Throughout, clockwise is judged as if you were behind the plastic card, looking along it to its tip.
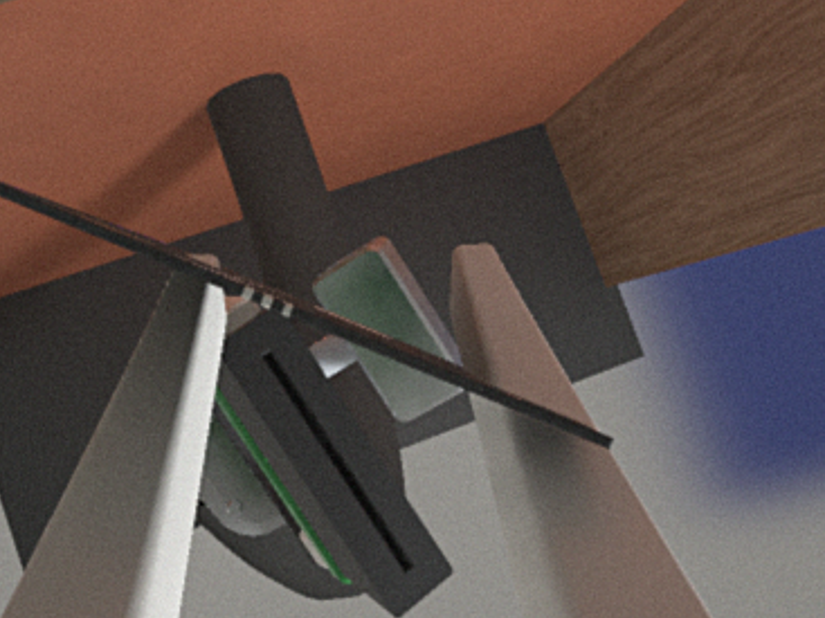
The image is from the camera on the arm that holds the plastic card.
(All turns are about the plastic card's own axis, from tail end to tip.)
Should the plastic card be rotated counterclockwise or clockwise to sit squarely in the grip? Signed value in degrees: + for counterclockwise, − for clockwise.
25

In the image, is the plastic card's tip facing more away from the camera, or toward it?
Away

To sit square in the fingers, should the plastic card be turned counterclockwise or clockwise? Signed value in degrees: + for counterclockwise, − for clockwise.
25
